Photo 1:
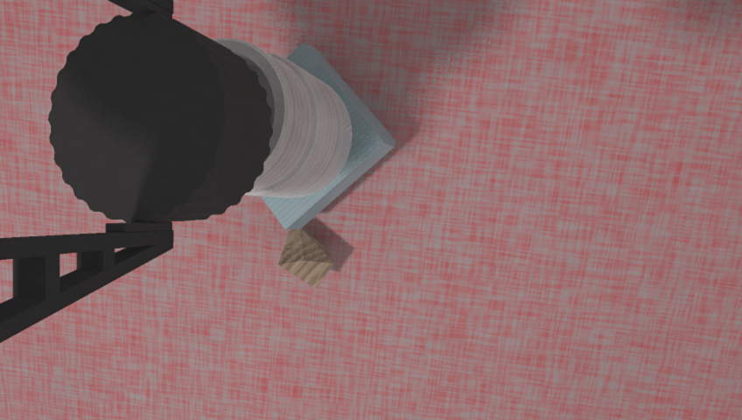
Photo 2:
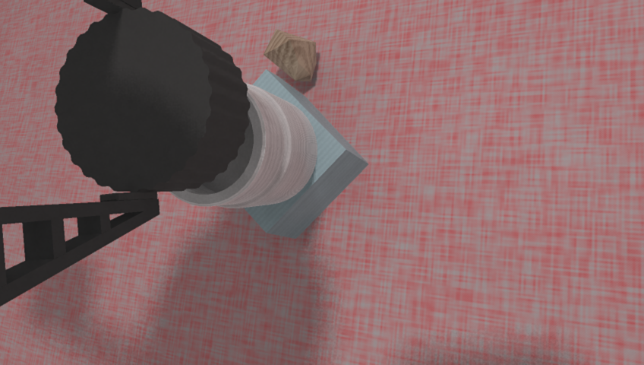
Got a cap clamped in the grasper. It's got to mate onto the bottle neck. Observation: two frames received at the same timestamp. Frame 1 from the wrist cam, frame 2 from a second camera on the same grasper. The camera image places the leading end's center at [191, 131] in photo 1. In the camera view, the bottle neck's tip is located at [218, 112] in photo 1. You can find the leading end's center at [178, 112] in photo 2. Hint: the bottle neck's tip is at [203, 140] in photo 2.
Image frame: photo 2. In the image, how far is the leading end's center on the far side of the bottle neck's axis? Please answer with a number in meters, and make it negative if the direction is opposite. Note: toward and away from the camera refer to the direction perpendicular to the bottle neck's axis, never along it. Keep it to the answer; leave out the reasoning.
0.003
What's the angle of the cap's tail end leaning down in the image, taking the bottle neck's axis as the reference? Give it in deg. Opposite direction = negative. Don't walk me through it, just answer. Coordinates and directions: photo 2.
0.0
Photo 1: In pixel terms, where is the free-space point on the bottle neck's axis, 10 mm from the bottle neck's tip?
[200, 106]
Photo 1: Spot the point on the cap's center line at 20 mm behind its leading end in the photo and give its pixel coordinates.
[144, 120]
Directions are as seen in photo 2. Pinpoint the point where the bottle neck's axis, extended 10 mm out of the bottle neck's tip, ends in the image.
[188, 138]
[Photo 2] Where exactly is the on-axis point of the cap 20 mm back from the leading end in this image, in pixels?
[139, 102]
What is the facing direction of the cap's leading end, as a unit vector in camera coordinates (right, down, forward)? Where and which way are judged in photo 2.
[0.27, 0.00, 0.96]
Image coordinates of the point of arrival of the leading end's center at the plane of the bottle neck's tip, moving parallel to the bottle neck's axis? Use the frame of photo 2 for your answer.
[201, 118]
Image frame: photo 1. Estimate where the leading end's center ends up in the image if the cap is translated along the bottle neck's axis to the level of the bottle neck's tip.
[218, 137]
